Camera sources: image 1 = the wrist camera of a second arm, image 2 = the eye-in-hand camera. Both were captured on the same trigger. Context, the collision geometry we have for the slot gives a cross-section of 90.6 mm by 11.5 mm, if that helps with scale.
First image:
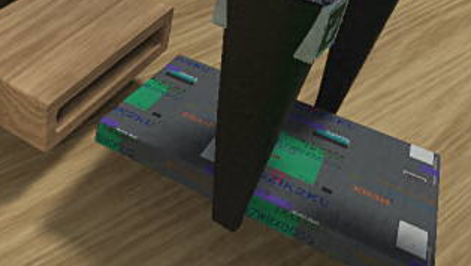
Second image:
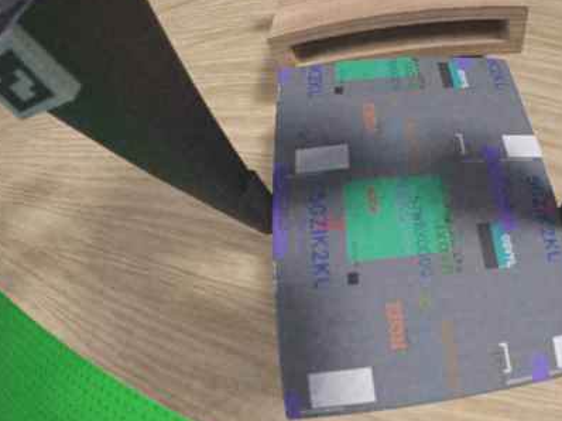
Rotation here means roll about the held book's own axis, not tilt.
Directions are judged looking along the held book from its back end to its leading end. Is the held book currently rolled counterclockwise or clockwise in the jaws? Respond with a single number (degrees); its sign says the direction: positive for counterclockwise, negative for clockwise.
-6

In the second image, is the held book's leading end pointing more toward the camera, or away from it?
away

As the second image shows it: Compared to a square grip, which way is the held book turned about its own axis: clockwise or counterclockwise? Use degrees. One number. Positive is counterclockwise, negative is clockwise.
-6

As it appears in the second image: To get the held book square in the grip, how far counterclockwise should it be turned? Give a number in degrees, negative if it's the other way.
6
